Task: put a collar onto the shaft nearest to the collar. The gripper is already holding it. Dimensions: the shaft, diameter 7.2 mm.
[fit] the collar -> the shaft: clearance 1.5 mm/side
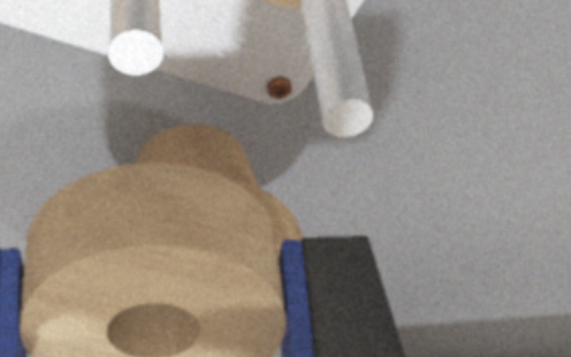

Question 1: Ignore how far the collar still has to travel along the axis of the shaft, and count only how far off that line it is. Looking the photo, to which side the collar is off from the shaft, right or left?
Right
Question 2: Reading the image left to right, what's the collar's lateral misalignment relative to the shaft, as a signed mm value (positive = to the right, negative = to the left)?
+1 mm
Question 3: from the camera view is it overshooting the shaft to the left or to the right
to the right
